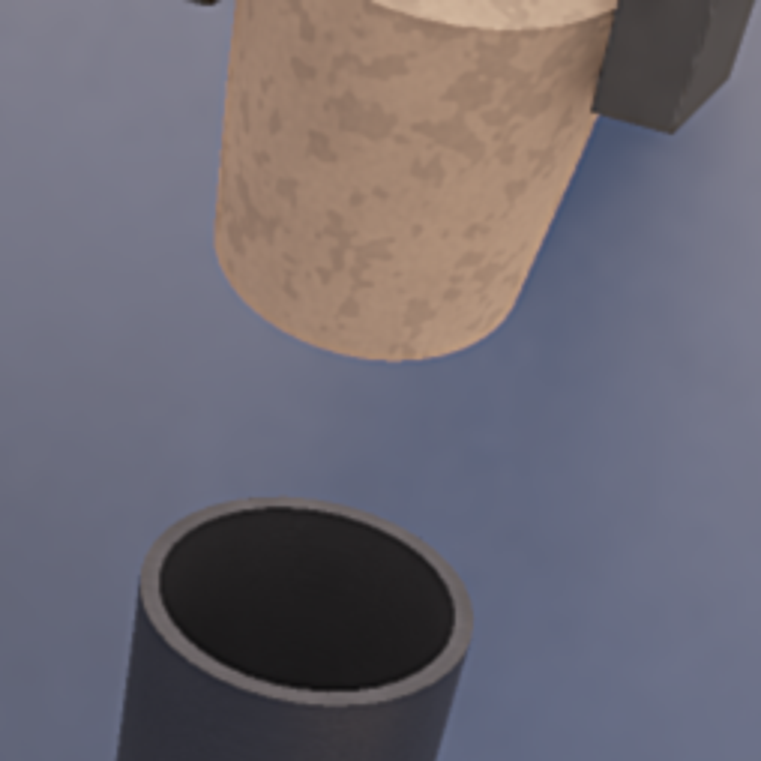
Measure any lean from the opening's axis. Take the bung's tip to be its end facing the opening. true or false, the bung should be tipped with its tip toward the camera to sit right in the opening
true
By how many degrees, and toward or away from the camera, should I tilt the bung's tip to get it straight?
10 degrees, toward the camera.
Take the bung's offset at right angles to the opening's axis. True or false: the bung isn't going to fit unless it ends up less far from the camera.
False
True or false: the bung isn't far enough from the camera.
True
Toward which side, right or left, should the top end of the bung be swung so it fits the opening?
left
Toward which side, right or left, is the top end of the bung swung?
right
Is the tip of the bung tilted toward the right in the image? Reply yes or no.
no
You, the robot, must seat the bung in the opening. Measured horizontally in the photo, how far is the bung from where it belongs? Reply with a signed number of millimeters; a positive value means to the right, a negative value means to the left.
-0.9 mm
